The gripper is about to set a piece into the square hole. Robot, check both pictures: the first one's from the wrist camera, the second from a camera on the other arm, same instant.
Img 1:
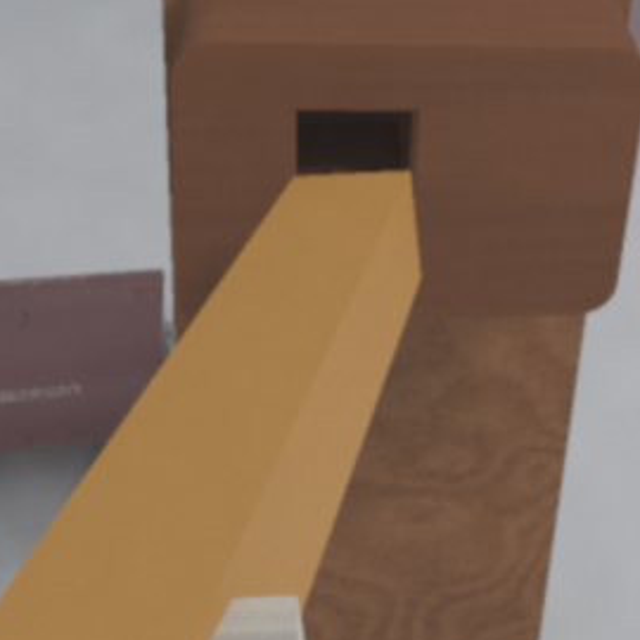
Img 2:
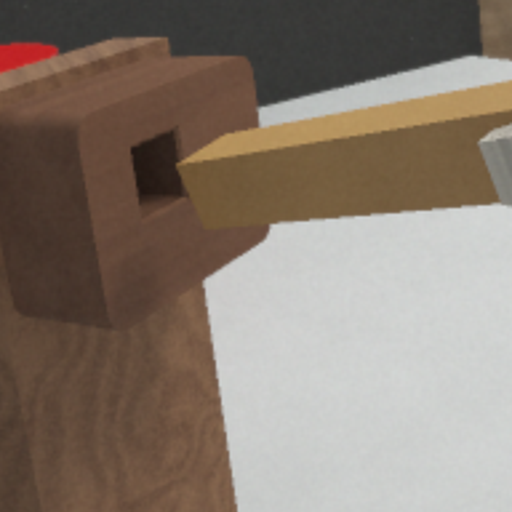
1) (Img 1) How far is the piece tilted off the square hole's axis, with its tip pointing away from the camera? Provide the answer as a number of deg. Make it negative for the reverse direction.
14
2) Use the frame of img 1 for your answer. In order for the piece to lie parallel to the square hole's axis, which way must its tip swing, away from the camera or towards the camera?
Towards
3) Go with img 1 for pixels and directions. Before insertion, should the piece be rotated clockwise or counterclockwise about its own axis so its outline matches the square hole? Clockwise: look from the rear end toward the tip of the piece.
Clockwise
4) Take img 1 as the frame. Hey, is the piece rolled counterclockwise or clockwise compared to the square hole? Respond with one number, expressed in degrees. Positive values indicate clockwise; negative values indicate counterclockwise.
-9
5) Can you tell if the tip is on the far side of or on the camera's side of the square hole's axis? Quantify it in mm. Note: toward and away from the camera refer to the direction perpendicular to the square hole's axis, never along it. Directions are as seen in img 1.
1.0 mm to the far side
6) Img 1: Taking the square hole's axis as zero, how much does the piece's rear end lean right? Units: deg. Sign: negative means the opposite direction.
-13
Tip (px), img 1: (358, 226)
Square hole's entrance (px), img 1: (353, 162)
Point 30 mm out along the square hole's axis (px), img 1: (363, 335)
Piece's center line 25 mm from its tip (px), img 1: (302, 336)
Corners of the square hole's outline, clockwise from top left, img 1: (296, 113), (413, 114), (407, 207), (295, 209)
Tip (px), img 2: (213, 181)
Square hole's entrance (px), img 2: (160, 173)
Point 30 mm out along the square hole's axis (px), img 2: (306, 181)
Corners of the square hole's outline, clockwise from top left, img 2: (133, 149), (176, 129), (186, 196), (144, 219)
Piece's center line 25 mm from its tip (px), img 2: (313, 167)
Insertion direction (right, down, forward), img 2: [-0.85, -0.04, 0.53]
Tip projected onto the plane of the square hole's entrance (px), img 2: (162, 178)
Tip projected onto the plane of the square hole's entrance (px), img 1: (355, 169)
